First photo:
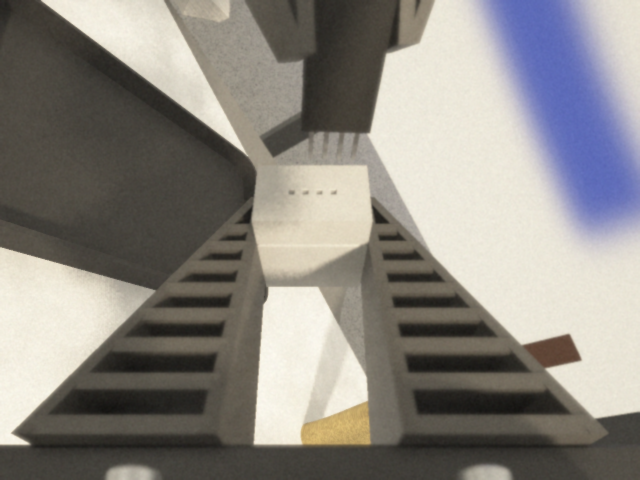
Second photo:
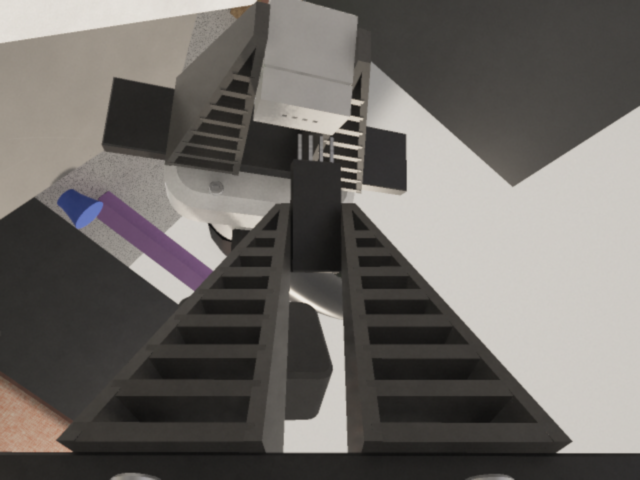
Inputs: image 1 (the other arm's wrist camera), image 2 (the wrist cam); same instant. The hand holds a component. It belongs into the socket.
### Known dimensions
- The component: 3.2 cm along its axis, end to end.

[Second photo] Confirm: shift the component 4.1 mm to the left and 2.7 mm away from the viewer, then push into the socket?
Not yet. Tilt the component's tail end 5° to the left and 4° away from the viewer, pivoting on its tip. Then make that move, and guide it straight in.
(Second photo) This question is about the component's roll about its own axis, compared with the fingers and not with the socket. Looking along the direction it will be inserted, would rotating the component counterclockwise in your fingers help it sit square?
Yes
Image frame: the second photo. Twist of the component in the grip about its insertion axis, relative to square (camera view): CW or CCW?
CW
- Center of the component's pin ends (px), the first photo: (331, 157)
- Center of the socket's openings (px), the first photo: (312, 191)
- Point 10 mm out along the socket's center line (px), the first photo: (311, 150)
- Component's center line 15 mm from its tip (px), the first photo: (340, 78)
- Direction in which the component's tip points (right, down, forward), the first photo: [-0.06, 0.62, 0.78]
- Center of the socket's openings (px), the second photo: (299, 118)
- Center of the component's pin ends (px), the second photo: (315, 136)
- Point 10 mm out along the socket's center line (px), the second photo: (296, 159)
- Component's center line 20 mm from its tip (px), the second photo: (315, 220)
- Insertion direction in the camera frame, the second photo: [0.08, -0.99, 0.09]
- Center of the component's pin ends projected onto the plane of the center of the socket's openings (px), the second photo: (317, 116)
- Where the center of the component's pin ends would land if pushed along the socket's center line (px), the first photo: (330, 177)
